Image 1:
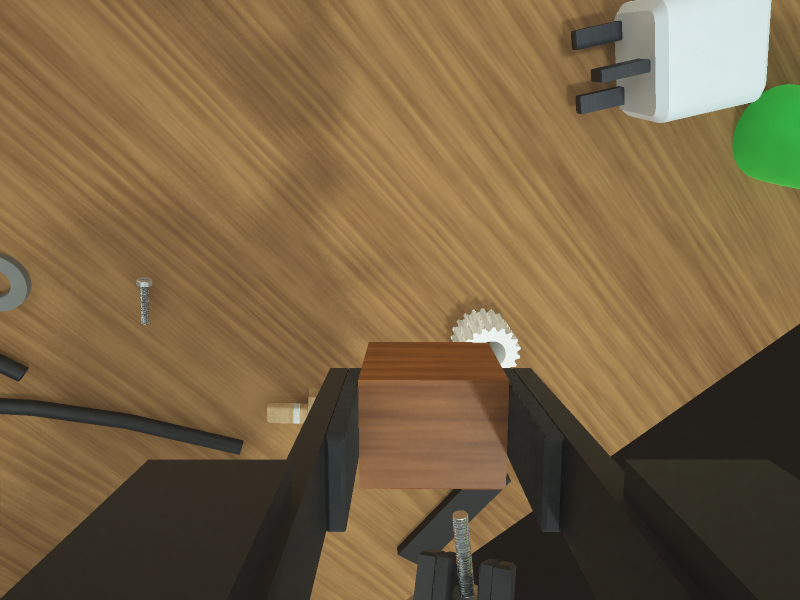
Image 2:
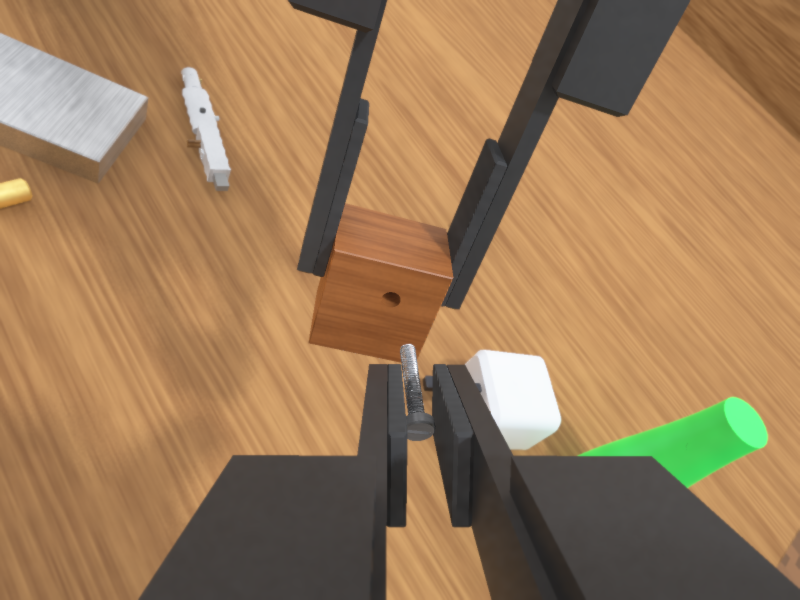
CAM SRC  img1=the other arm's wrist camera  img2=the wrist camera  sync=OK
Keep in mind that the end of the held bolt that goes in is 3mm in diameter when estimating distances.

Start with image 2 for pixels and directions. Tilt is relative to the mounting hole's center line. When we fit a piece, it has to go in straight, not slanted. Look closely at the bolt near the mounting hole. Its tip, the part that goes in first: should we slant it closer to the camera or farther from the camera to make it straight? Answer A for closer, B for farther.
B
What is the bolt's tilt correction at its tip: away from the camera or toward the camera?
The tip needs 5° away from the camera.
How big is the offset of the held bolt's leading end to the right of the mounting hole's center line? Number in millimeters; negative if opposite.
3
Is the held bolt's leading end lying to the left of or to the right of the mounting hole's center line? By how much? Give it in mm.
right, 3 mm
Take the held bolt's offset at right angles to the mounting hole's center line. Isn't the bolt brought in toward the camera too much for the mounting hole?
No
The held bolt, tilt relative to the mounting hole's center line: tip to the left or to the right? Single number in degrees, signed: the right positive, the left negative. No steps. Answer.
-5
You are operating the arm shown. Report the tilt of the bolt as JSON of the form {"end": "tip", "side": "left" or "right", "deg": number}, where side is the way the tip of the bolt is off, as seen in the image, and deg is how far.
{"end": "tip", "side": "left", "deg": 5}
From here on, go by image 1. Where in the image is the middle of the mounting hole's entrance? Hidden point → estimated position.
[439, 466]
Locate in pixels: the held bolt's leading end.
[460, 514]
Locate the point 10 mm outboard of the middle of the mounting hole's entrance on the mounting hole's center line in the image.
[439, 518]
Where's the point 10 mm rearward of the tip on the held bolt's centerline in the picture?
[464, 561]
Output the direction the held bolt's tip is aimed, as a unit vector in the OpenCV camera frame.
[-0.10, -0.97, -0.22]
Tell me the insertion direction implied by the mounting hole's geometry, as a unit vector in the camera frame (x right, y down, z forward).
[0.00, -0.99, -0.17]
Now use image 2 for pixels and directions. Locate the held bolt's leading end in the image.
[407, 348]
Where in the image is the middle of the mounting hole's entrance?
[390, 299]
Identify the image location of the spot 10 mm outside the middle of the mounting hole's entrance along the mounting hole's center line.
[390, 332]
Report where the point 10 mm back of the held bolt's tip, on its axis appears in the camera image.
[413, 390]
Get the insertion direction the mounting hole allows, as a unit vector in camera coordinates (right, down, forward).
[-0.01, -0.62, 0.79]
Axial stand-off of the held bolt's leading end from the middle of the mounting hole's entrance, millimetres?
11 mm
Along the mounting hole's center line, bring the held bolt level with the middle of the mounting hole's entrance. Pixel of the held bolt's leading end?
[406, 313]
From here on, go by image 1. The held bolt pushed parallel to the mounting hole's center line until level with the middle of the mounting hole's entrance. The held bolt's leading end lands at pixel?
[461, 460]
